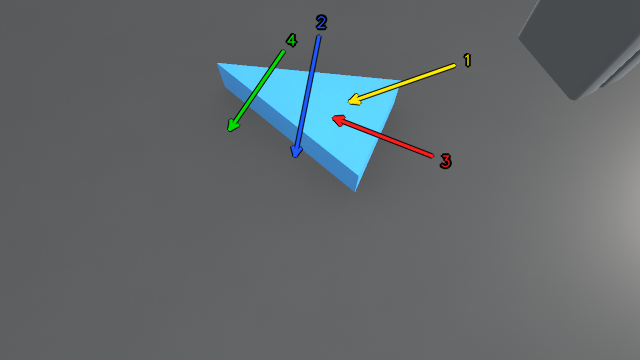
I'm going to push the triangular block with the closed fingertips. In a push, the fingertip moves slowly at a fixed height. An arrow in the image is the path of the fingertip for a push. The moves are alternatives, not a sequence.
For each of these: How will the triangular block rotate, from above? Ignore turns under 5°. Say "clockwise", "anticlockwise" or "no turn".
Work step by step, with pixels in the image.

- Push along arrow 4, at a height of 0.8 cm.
Center of mass: (323, 115)
Path: (283, 51) to (229, 129)
Looking along the push, its line passes 3.1 cm right of the center of mass.
Pushing on the right turns it counterclockwise.
Answer: anticlockwise

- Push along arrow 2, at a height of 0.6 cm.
Center of mass: (323, 115)
Path: (318, 36) to (295, 155)
Looking along the push, its line passes 0.9 cm right of the center of mass.
Pushing on the right turns it counterclockwise.
Answer: anticlockwise
